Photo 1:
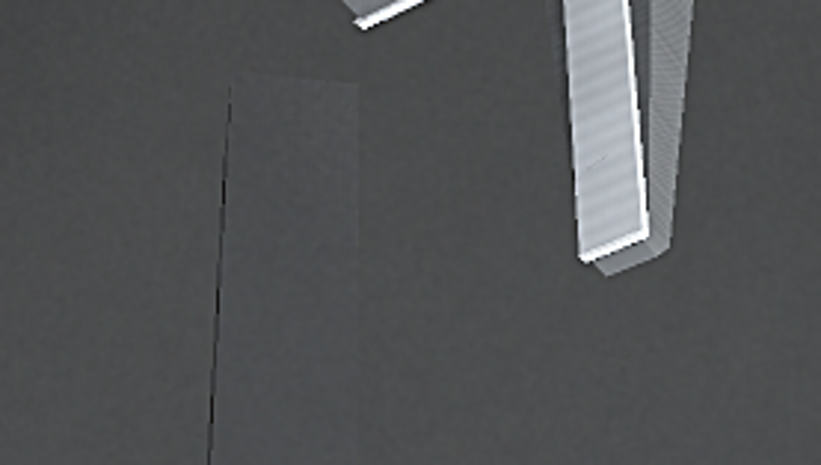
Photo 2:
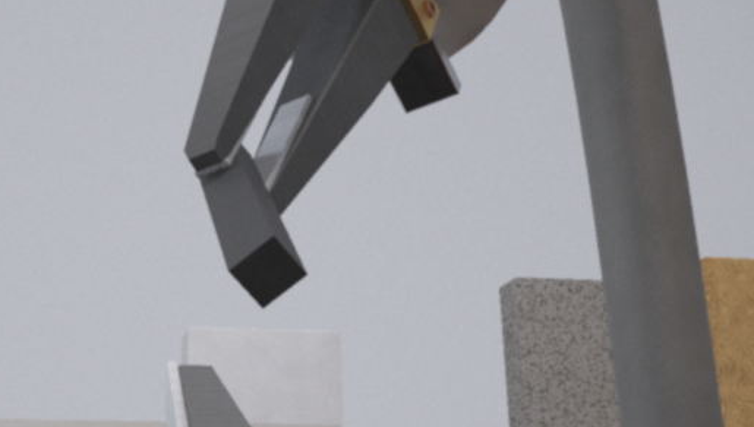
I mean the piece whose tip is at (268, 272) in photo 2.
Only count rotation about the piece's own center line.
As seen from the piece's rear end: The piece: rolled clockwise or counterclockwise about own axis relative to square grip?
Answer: Clockwise

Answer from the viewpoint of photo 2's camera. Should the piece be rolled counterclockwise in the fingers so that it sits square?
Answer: No
